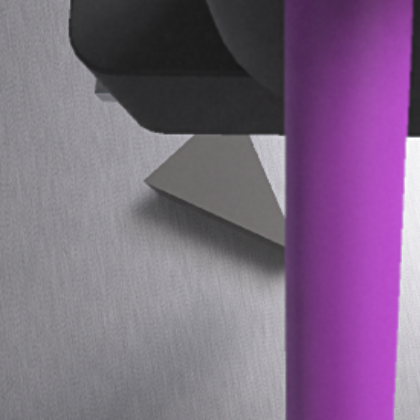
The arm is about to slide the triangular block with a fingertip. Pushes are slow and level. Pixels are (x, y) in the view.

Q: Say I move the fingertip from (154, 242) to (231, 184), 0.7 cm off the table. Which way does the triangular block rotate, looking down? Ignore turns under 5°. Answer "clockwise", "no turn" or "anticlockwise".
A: clockwise
